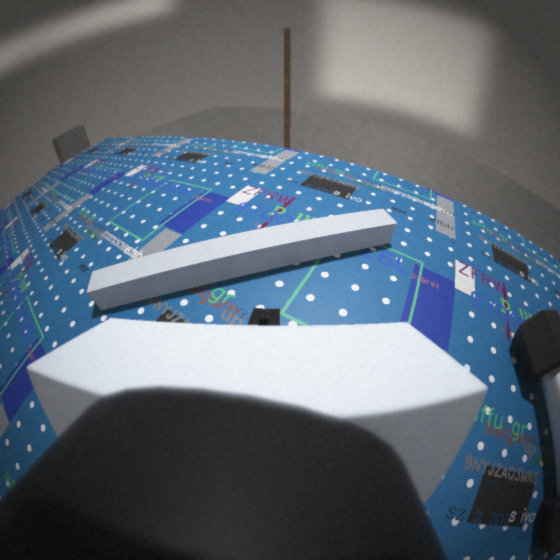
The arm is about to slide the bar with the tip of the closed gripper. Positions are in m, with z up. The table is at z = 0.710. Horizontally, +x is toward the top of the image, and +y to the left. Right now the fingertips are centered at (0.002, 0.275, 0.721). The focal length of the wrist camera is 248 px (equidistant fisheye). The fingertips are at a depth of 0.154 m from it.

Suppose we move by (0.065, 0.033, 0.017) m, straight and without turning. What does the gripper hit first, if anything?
The bar
